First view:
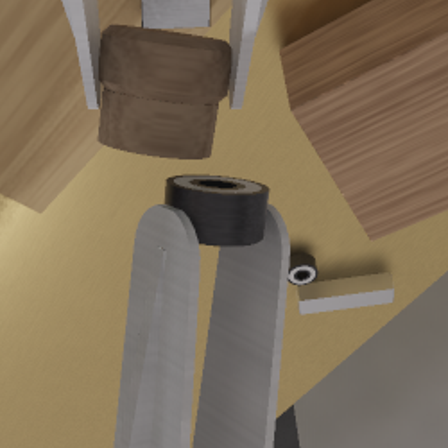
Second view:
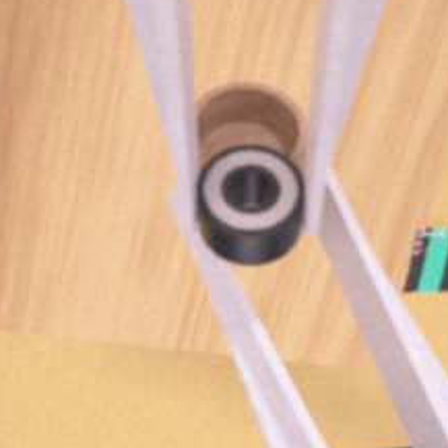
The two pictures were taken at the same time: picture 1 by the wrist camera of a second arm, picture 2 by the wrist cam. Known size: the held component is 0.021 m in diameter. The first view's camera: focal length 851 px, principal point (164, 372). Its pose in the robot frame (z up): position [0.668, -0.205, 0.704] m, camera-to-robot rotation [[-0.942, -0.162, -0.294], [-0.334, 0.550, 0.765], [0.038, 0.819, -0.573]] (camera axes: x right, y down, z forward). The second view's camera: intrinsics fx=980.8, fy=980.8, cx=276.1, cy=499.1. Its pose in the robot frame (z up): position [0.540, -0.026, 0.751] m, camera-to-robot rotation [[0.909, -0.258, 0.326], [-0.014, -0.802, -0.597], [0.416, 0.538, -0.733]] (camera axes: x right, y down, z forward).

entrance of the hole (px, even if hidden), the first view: (154, 147)
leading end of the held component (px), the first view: (217, 184)
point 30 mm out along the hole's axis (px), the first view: (138, 275)
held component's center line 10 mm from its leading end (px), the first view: (212, 232)
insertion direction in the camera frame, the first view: [0.13, -0.91, -0.39]
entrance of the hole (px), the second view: (248, 128)
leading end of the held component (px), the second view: (250, 220)
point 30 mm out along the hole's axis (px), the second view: (256, 11)
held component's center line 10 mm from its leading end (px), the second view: (250, 189)
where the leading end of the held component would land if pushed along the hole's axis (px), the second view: (249, 228)
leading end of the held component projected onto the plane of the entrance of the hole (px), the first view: (219, 172)
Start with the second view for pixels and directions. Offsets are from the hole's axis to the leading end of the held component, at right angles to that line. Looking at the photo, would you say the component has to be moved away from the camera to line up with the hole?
Yes
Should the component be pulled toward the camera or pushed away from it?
pushed
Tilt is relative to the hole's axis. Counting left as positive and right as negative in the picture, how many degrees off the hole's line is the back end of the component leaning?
2°
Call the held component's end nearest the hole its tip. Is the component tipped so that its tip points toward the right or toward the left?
Its tip points toward the right.
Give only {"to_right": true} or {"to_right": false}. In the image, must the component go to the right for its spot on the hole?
{"to_right": false}
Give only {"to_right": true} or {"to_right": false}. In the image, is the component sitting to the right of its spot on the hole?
{"to_right": true}
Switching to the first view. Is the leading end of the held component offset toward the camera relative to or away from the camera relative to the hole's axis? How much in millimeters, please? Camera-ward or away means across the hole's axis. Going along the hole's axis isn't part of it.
toward, 21 mm
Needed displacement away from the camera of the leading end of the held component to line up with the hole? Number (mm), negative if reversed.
+21
